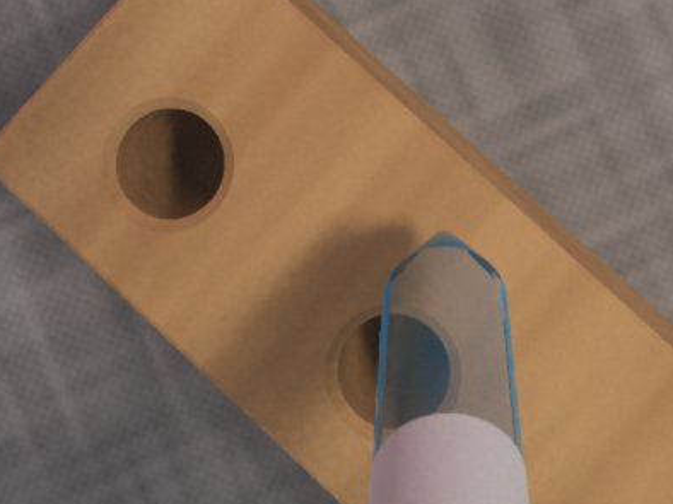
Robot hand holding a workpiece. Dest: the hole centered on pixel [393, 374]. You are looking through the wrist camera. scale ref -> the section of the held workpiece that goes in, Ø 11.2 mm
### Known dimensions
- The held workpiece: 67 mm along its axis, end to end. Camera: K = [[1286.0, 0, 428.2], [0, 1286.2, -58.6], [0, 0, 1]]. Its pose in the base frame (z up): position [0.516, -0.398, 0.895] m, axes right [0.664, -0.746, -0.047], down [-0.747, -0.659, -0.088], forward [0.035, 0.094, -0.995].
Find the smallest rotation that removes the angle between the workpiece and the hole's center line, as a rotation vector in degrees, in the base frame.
[-17, 15, 0]
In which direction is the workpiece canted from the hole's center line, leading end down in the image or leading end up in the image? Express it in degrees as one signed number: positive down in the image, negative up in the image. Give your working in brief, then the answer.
Leading end at [443, 243]
30 mm back along its center line: [447, 452]
If it were straight, that would be at [429, 302]
The difference has a component of 157.0 px down in the image
At about 13.88 px/mm, that's 157.0 / 13.88 = 11.3 mm
Its rear end leans asin(11.3 / 30) = 22° that way, so its leading end points up in the image
Answer: -22
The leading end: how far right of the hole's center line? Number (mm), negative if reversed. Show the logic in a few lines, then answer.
Leading end at [443, 243], hole at [393, 374]
Gap along the axis ≈ 9.3 mm
Pushed straight in, it lands at [447, 230]
Its miss has a component of 54.0 px right
Scale that way ≈ 9.65 px/mm
Offset = 54.0 / 9.65 = 5.6 mm
Answer: 5.6
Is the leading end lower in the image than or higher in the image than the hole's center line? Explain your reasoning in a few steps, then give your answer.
Leading end at [443, 243], hole at [393, 374]
Gap along the axis ≈ 9.3 mm
Pushed straight in, it lands at [447, 230]
Its miss has a component of 143.8 px up in the image
Scale that way ≈ 9.87 px/mm
Offset = 143.8 / 9.87 = 14.6 mm
Answer: higher
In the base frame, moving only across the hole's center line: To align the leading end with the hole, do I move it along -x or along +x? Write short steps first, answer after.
Move right ≈ -5.6 mm, along [0.66, -0.75, 0.00]
Move down in the image ≈ 14.6 mm, along [-0.75, -0.66, 0.00]
x: -5.6 × 0.66 + 14.6 × -0.75 = -14.6 mm
Answer: -x
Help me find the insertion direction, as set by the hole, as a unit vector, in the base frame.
[0.00, 0.00, -1.00]
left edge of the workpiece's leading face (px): [429, 243]
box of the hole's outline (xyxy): [336, 316, 449, 432]
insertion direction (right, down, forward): [0.05, 0.09, 0.99]
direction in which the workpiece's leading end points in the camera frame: [0.00, -0.29, 0.96]
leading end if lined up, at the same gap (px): [385, 397]
